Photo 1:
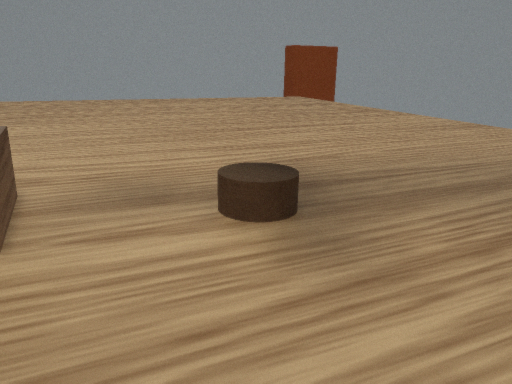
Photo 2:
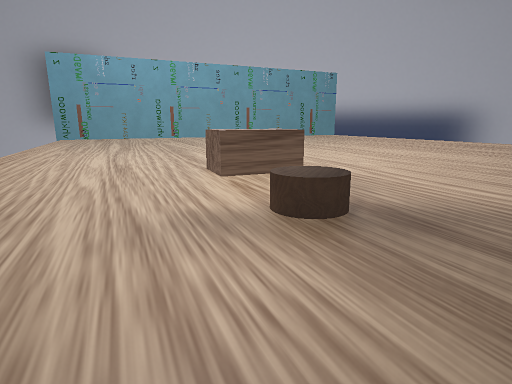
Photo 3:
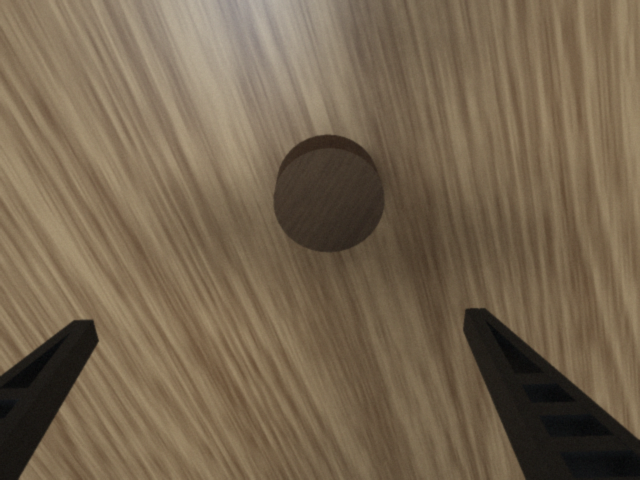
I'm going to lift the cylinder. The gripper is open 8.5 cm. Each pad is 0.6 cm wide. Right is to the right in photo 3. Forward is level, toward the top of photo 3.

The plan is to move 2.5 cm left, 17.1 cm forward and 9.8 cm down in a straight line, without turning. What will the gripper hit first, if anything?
The wooden block
